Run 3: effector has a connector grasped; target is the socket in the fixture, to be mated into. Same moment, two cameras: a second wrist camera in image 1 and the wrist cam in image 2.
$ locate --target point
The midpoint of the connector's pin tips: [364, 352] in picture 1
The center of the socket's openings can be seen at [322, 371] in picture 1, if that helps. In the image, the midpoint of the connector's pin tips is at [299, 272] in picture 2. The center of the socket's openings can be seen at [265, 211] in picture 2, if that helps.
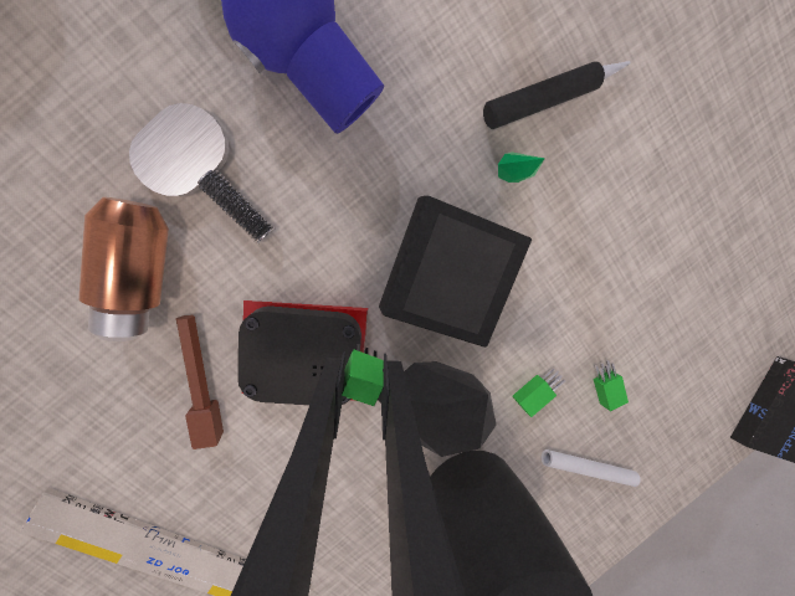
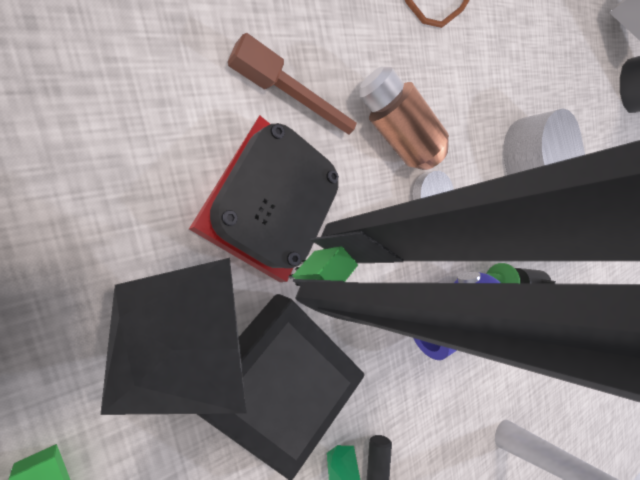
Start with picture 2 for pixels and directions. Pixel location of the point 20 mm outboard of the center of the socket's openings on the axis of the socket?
[291, 204]

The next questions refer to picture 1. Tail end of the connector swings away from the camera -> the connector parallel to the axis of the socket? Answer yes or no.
no

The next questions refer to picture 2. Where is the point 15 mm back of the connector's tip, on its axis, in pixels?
[320, 271]

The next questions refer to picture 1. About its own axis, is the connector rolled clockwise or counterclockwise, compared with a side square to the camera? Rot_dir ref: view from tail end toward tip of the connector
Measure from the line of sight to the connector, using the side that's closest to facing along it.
clockwise

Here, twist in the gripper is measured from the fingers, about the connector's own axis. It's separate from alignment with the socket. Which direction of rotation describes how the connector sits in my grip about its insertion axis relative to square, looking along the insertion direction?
Clockwise

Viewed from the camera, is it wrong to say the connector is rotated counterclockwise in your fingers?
Yes

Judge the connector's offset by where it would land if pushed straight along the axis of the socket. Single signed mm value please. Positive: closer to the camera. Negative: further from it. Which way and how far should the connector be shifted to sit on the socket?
-17.8

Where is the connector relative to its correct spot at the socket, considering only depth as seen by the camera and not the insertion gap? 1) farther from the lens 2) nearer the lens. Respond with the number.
2

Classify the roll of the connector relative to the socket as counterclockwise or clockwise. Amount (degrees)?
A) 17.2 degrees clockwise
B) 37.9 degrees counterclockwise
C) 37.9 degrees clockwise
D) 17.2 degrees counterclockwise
A

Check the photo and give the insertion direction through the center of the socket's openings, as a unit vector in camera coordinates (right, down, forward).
[-0.07, -0.21, 0.97]

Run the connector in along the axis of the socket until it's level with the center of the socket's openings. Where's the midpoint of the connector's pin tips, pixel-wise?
[365, 339]

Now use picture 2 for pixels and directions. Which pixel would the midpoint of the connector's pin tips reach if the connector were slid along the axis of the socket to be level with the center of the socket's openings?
[278, 272]

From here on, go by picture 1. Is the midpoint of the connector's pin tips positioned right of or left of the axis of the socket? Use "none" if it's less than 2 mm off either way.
right

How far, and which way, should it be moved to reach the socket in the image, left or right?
15.1 mm left

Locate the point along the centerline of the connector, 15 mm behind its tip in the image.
[363, 372]
